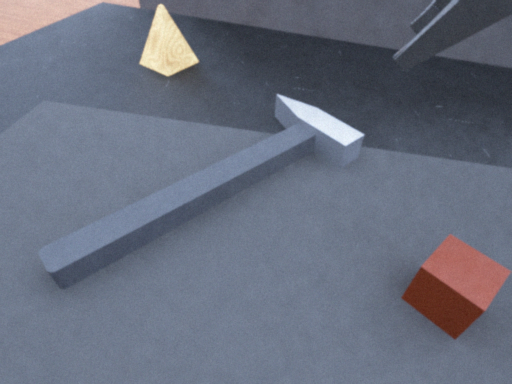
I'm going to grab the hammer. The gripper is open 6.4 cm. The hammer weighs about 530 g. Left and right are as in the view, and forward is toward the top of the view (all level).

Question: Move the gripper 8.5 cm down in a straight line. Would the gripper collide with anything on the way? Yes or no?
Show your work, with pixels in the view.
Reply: Path of the gripper's tip: (407, 45) to (377, 139)
Height above the table: 10.9 cm to 2.4 cm
Nothing is in the way.
Answer: No
